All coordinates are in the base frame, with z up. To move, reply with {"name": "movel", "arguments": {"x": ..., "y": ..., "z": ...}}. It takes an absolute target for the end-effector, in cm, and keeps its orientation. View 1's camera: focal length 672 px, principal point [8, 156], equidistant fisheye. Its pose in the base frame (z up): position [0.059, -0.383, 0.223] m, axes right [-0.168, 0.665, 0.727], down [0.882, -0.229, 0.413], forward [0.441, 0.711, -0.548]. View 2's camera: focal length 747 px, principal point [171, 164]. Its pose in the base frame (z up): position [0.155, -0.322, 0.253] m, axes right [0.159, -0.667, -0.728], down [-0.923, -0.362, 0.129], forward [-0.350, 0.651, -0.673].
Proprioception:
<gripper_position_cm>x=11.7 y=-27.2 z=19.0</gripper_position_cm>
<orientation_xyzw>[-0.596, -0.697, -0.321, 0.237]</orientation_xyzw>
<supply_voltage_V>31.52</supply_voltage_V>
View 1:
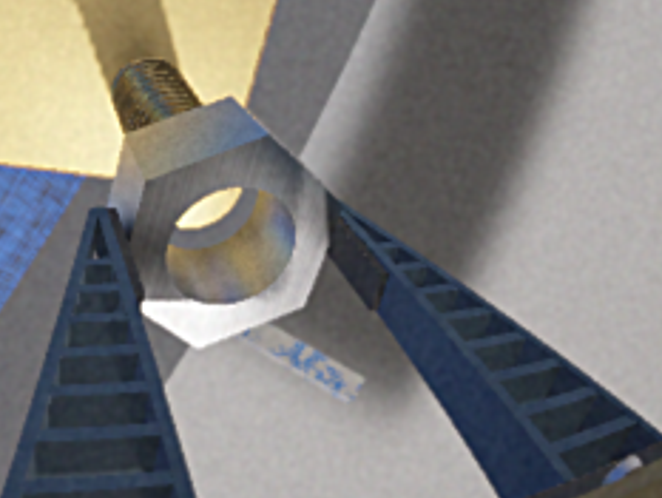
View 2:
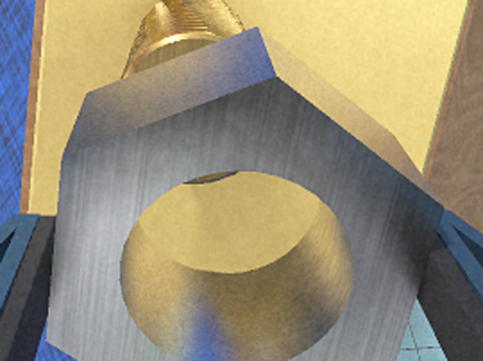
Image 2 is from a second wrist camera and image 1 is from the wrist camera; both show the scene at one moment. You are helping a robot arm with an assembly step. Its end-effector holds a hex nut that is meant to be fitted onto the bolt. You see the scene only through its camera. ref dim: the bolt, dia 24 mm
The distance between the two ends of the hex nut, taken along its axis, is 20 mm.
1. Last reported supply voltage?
31.52 V
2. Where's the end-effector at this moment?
x=11.7 y=-27.2 z=19.0
